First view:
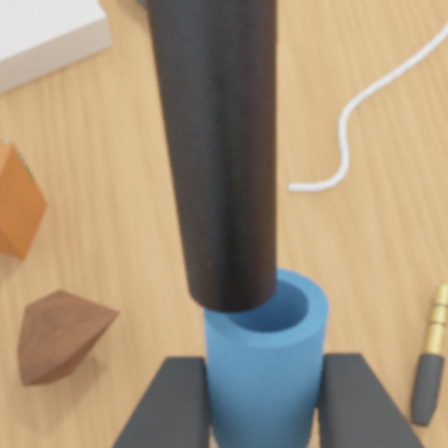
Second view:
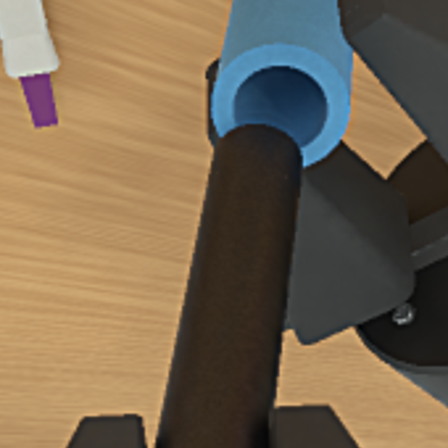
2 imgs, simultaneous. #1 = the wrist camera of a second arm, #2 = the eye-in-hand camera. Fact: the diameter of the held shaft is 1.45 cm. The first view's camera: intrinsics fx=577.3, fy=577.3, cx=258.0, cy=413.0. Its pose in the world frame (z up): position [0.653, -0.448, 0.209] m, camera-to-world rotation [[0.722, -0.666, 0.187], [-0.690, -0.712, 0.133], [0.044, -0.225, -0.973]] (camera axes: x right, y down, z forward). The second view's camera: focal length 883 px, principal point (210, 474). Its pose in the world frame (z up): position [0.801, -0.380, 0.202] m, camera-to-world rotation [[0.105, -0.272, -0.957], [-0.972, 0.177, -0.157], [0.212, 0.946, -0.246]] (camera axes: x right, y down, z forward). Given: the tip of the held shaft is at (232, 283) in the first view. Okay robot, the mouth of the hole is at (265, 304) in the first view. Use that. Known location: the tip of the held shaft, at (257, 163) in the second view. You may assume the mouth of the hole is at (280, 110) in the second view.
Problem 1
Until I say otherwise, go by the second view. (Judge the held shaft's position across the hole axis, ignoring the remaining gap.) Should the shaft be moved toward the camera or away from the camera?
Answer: toward the camera
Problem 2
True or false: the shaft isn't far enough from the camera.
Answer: False
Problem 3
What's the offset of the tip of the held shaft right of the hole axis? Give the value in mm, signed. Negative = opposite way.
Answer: -2.3
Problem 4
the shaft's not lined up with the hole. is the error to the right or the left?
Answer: to the left
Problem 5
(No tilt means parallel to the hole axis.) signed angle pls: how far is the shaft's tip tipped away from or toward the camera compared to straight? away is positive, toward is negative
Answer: -3°
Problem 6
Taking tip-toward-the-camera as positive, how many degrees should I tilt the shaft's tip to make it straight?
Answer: -3 degrees
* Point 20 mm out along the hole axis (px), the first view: (269, 194)
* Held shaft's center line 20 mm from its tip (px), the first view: (223, 163)
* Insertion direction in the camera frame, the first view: [-0.01, 0.65, 0.76]
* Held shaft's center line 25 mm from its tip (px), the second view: (239, 278)
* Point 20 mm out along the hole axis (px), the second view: (268, 192)
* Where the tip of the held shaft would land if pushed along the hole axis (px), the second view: (261, 140)
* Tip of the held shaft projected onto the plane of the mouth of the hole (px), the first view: (232, 312)
